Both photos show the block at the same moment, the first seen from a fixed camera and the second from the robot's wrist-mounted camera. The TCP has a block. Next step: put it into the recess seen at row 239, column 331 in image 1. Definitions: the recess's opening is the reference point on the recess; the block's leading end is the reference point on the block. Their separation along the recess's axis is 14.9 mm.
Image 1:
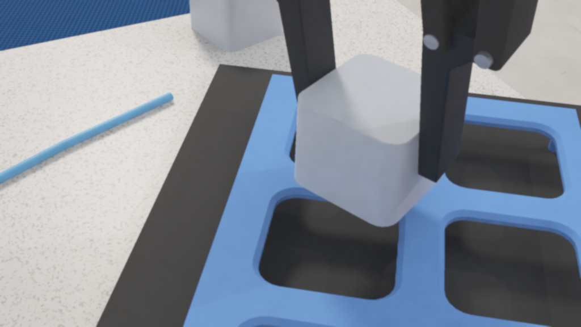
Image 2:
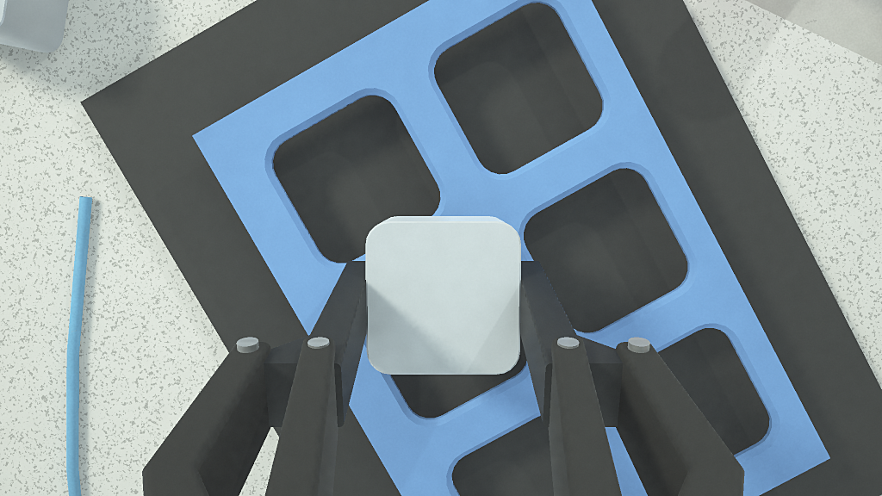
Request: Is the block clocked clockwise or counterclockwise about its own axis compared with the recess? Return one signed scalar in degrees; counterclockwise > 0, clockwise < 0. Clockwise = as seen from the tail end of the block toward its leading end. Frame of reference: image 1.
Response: -29
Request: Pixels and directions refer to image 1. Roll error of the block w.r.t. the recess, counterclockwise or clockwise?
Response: Clockwise
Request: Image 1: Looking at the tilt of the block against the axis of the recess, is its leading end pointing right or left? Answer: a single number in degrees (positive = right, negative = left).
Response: 0
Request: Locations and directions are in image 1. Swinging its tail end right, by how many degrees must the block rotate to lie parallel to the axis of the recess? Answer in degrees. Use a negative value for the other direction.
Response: 0
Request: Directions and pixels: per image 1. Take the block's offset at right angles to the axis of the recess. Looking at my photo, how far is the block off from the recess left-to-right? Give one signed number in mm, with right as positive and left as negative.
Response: +10.8 mm
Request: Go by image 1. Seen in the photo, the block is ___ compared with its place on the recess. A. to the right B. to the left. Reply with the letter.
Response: A
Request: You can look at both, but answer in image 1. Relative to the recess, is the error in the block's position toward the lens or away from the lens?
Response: Away from the lens
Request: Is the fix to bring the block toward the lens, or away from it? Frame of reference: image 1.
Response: Toward the lens, 20.3 mm.
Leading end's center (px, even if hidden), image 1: [369, 175]
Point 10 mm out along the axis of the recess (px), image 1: [333, 219]
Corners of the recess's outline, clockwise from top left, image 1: [278, 187], [401, 204], [394, 299], [253, 278]
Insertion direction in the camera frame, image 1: [-0.03, 0.78, 0.63]
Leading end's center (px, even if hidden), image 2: [443, 281]
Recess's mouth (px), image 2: [446, 340]
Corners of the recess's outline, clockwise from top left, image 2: [353, 314], [473, 248], [538, 366], [420, 430]
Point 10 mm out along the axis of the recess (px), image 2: [446, 347]
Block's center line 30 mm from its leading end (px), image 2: [443, 296]
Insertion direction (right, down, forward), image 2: [0.00, -0.09, 1.00]
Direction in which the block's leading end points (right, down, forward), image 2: [0.00, -0.09, 1.00]
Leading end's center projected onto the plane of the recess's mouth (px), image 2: [443, 275]
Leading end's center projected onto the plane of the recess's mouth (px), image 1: [365, 205]
